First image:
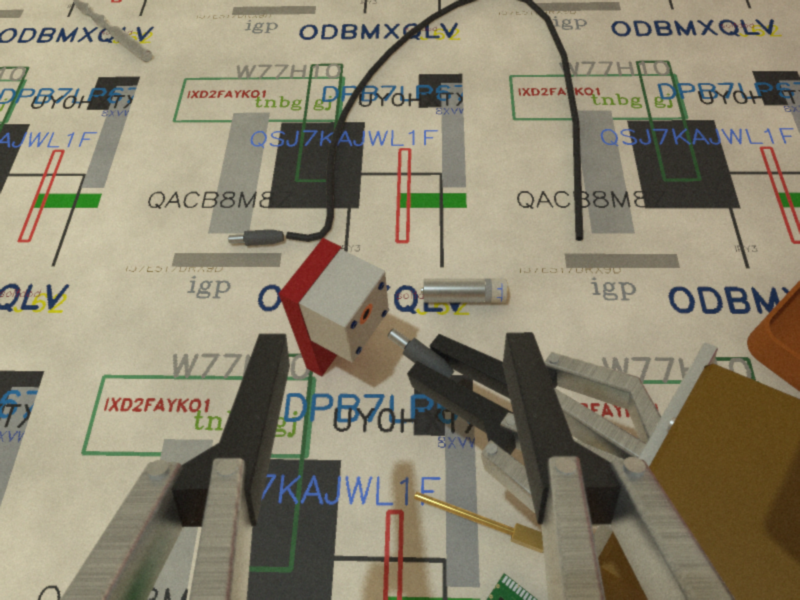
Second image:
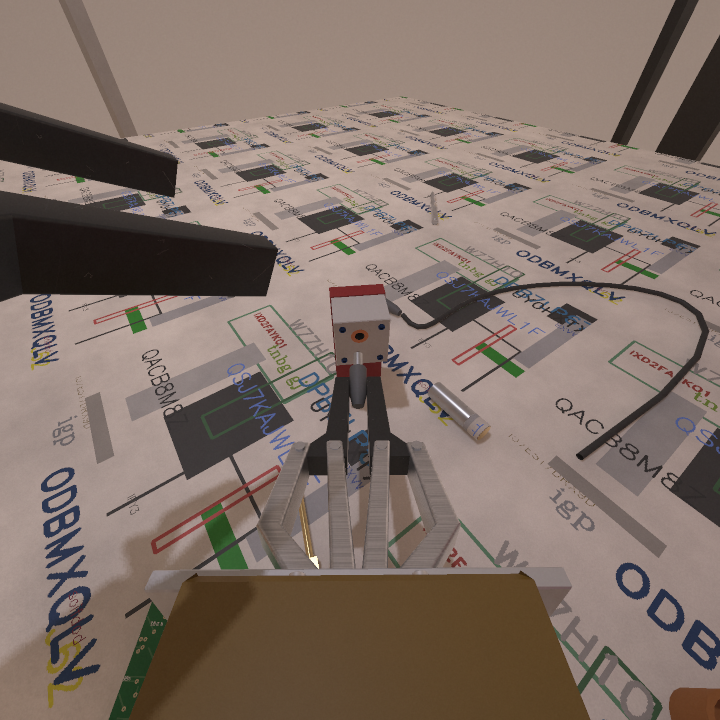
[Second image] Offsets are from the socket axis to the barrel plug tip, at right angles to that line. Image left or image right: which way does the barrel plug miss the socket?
Image left
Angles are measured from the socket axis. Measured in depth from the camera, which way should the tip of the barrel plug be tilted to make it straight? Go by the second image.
Away from the camera
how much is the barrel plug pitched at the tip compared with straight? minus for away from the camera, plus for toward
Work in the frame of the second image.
+9°
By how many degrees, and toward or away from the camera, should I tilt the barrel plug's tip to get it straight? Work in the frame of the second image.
9 degrees, away from the camera.
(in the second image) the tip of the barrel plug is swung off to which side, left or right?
right
